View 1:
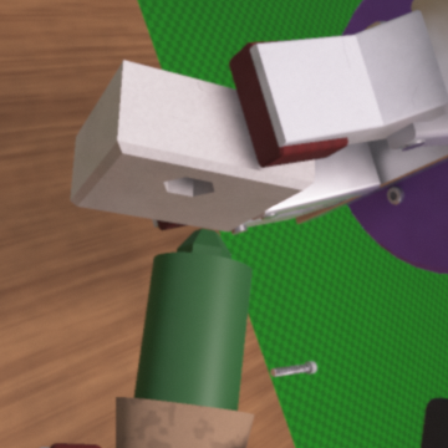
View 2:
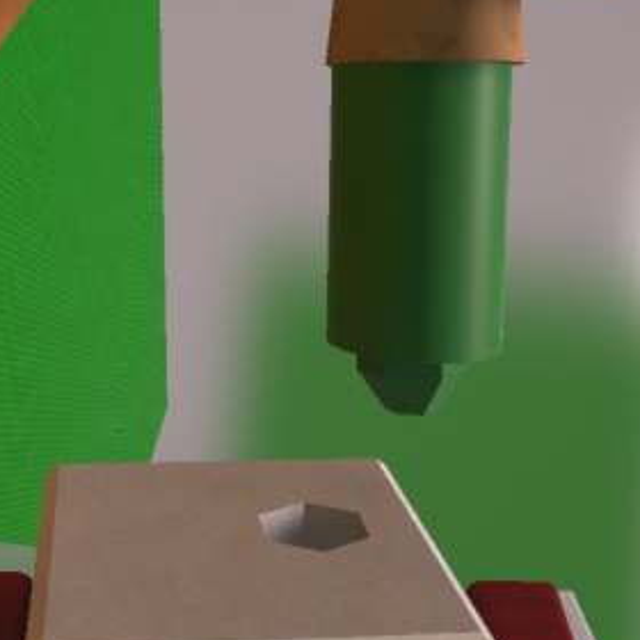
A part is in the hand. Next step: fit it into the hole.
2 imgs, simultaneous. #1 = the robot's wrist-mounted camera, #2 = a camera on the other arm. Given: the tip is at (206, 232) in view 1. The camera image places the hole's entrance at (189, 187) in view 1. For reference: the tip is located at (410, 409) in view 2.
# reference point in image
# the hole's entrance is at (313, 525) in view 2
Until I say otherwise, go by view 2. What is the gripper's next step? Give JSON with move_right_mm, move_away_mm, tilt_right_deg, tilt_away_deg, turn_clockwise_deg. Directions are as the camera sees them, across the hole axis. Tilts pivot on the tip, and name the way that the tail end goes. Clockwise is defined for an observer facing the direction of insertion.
{"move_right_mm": -7.9, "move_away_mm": -1.4, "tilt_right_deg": 1, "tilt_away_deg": -4, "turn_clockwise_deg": 17}
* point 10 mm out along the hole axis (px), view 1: (186, 238)
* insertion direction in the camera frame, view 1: [0.05, -0.97, 0.22]
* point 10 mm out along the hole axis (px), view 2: (318, 418)
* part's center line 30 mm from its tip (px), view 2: (420, 63)
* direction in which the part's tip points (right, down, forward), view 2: [-0.01, 0.99, 0.12]
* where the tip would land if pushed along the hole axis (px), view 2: (403, 525)
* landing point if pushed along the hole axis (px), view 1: (209, 173)
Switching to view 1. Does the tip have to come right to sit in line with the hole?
no
